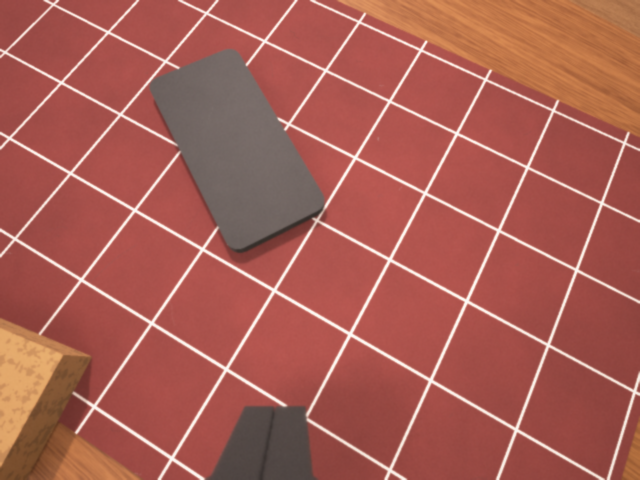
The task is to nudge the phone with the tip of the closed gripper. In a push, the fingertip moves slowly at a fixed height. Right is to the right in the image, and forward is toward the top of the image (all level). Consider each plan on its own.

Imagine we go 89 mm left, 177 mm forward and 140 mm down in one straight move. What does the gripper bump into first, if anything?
The phone

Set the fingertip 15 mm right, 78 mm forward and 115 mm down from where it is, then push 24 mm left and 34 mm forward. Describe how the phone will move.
It slides along with almost no turn.

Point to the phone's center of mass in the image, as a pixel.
[234, 143]

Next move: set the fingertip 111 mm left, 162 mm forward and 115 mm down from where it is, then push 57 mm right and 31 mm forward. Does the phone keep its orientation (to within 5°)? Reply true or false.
false

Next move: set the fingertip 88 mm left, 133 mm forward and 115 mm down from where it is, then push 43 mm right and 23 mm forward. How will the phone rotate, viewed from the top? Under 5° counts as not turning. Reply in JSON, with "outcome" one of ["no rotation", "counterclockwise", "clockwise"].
{"outcome": "no rotation"}

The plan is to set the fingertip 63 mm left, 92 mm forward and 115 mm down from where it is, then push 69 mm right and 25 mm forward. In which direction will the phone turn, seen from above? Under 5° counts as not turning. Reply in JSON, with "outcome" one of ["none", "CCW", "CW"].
{"outcome": "CCW"}

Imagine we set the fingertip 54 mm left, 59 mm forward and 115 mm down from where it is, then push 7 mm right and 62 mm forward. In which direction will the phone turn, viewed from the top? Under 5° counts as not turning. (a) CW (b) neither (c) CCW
c

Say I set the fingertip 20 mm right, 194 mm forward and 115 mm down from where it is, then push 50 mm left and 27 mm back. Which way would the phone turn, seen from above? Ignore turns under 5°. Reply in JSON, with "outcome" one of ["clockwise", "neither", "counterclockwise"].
{"outcome": "neither"}

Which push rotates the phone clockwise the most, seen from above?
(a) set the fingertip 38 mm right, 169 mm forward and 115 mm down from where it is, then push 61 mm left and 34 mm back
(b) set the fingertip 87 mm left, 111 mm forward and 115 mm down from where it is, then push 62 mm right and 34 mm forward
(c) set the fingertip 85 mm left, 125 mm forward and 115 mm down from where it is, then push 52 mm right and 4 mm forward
(a)

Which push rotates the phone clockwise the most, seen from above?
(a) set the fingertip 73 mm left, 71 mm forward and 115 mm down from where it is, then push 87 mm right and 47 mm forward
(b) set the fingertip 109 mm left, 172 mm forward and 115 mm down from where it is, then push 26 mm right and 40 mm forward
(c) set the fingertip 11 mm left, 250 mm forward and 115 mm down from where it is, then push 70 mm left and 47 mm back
(b)
